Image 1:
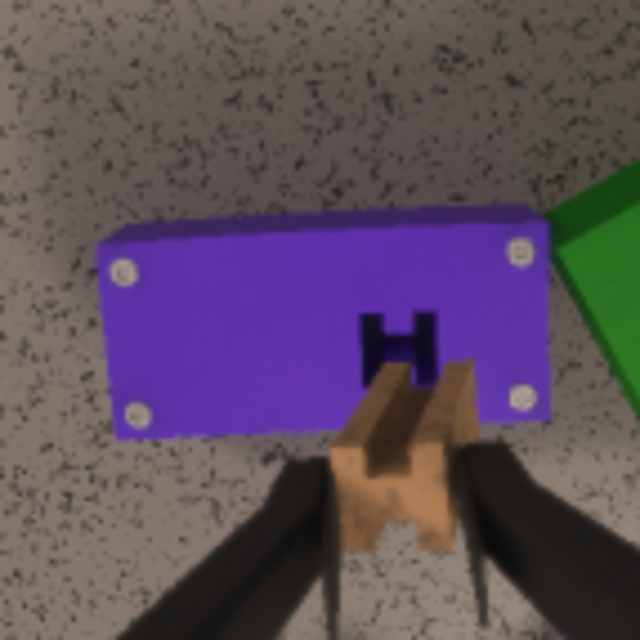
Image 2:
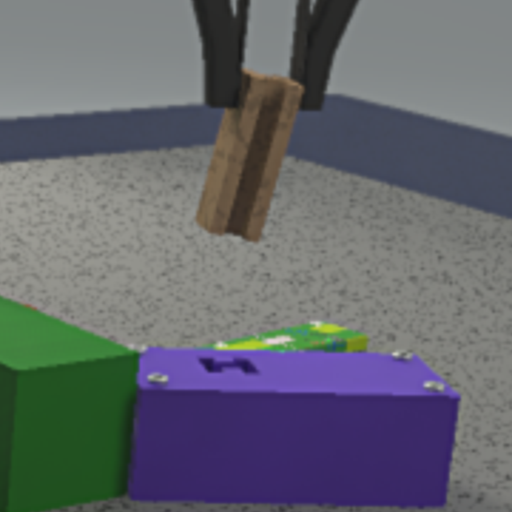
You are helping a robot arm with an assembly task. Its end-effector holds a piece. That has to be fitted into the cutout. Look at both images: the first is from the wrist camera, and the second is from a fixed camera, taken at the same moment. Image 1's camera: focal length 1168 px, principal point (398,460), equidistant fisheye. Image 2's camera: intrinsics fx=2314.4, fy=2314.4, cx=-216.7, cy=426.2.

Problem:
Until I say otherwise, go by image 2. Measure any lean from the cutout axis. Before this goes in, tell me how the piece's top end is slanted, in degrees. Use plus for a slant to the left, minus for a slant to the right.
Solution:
-10°

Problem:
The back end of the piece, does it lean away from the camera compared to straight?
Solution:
Yes

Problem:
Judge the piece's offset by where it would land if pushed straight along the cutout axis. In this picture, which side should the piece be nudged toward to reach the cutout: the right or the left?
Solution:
It should be nudged toward the right.

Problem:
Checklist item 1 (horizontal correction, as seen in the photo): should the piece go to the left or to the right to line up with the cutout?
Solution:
Right

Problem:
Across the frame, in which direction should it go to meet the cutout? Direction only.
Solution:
right
